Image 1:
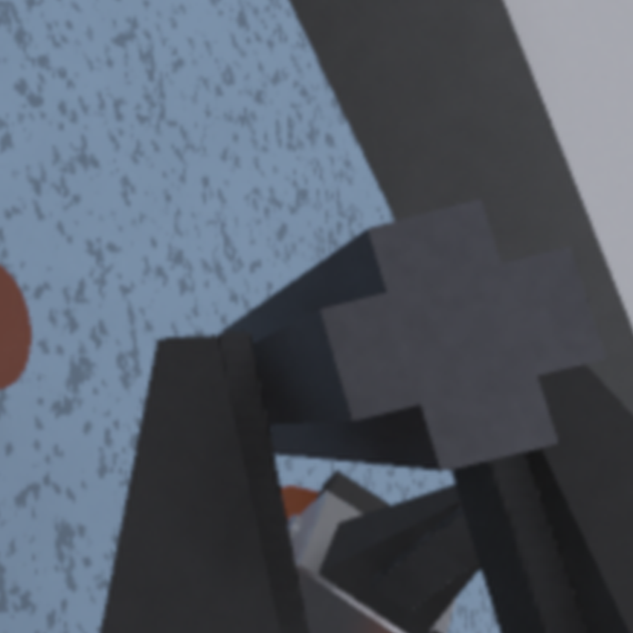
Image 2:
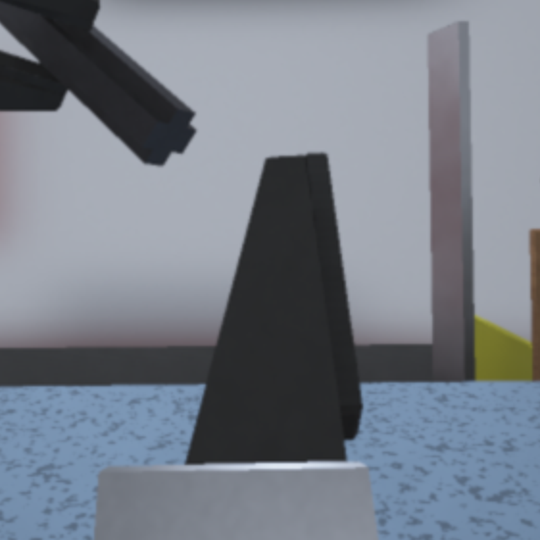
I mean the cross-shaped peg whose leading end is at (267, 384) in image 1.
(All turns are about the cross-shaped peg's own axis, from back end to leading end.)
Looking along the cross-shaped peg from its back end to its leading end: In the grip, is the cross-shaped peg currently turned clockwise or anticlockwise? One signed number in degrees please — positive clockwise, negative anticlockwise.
-11
